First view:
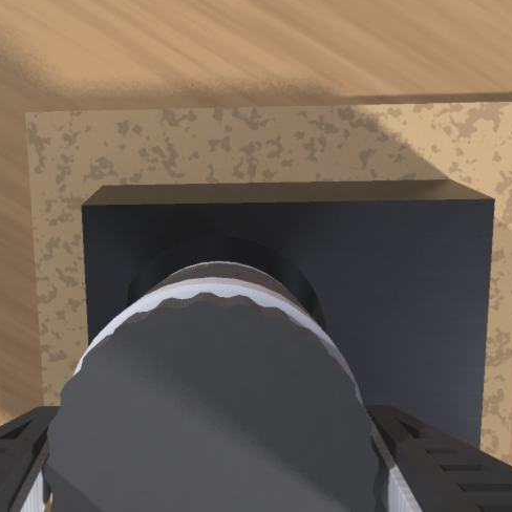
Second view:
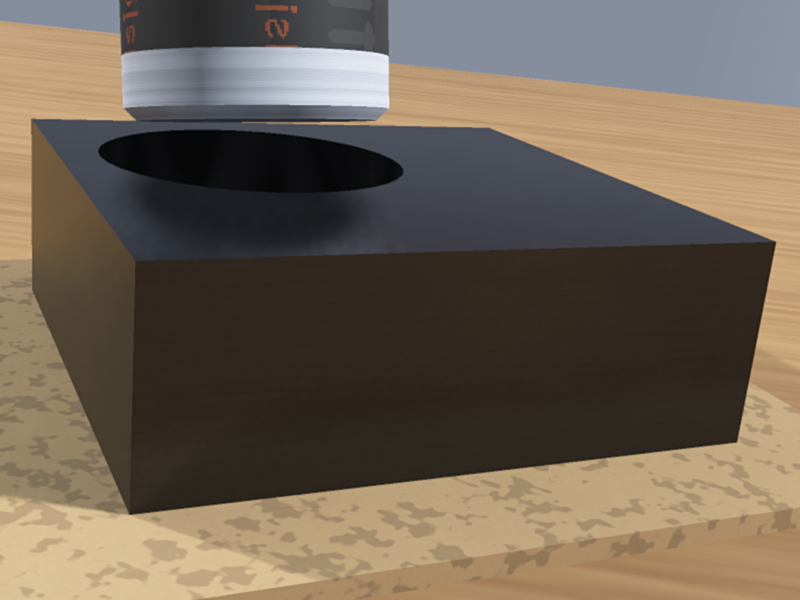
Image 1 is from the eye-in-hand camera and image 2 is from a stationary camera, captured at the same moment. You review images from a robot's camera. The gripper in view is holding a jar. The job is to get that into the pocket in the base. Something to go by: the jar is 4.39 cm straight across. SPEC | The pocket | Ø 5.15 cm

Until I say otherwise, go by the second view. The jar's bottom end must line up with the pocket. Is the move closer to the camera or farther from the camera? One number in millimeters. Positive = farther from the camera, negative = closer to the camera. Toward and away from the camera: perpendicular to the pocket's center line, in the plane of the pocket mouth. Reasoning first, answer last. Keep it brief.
The second view: leading end at (258, 120), pocket at (253, 157)
The first view: leading end at (220, 354), pocket at (219, 339)
Let g be the gap along the axis, d the offset away from the second view's camera, and s the offset to the right in the second view
s ≈ 0.4 mm
In the second view it looks 6.2 mm out along the axis: 0.98 g + 0.2 d = 6.2
In the first view it looks 3.5 mm out along the axis: 0.34 g - 0.9 d + 0.28 s = 3.5
Solving: g = 6.6 mm, d = -1.3 mm
So: 1.3
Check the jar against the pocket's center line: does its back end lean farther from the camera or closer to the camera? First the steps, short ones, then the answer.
Leading end at (258, 120)
10 mm back along its center line: (257, 60)
If it were straight, that would be at (261, 60)
The difference has a component of 1.3 px farther from the camera
At about 0.71 px/mm, that's 1.3 / 0.71 = 1.8 mm
Its back end leans asin(1.8 / 10) = 10° that way, so its leading end points closer to the camera
So: farther
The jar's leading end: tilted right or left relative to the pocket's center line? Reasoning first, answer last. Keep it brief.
Leading end at (258, 120)
10 mm back along its center line: (257, 60)
If it were straight, that would be at (261, 60)
The difference has a component of 4.5 px left
At about 6.08 px/mm, that's 4.5 / 6.08 = 0.7 mm
Its back end leans asin(0.7 / 10) = 4° that way, so its leading end points right
So: right
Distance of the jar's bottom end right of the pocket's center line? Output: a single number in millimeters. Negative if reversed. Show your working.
Leading end at (258, 120), pocket at (253, 157)
Gap along the axis ≈ 6.6 mm
Pushed straight in, it lands at (256, 159)
Its miss has a component of 2.6 px right
Scale that way ≈ 5.93 px/mm
Offset = 2.6 / 5.93 = 0.4 mm
So: 0.4
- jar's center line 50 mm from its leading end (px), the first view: (214, 406)
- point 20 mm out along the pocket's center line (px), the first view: (219, 371)
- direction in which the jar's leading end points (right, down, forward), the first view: [0.07, 0.00, 1.00]
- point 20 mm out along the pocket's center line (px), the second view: (260, 38)
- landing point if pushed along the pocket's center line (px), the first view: (219, 344)
